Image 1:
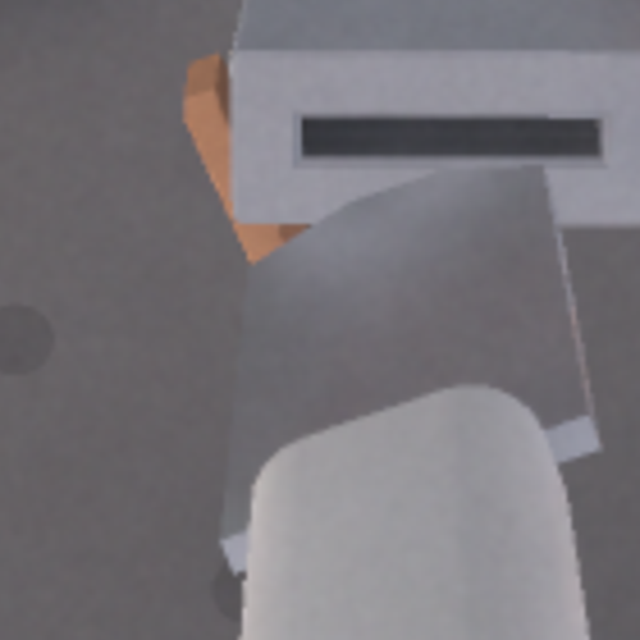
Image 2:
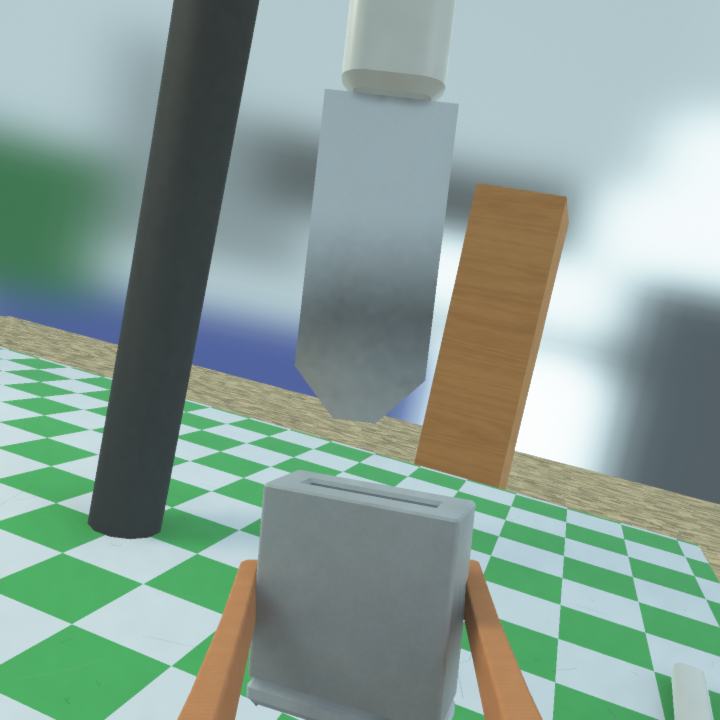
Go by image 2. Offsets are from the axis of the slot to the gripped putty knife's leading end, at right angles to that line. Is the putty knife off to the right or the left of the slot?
It's off to the left.
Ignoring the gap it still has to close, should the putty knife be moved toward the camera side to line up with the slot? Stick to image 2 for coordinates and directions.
Yes
